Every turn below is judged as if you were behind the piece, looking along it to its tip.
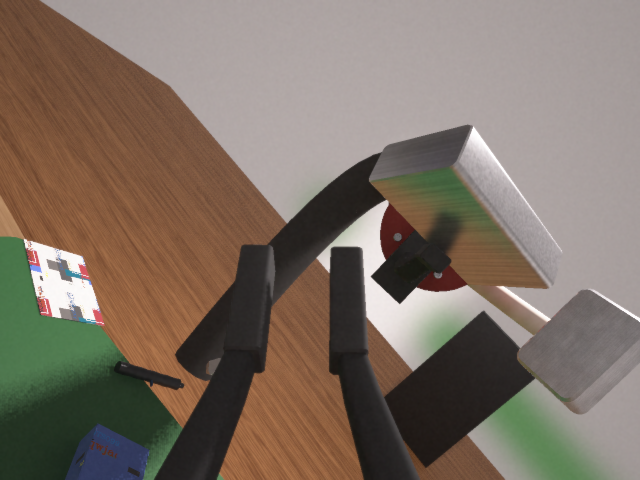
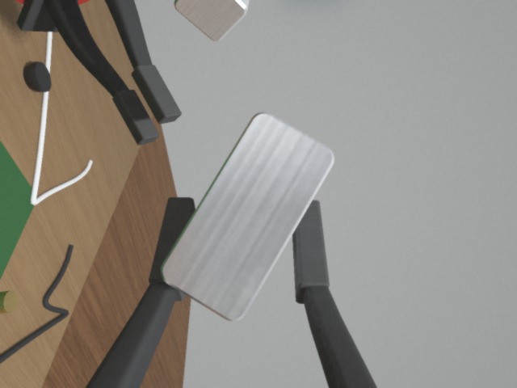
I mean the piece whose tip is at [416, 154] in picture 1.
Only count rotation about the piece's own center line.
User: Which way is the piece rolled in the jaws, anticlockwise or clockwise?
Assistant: Clockwise

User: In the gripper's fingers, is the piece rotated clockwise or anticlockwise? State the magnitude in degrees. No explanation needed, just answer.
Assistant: 30° clockwise
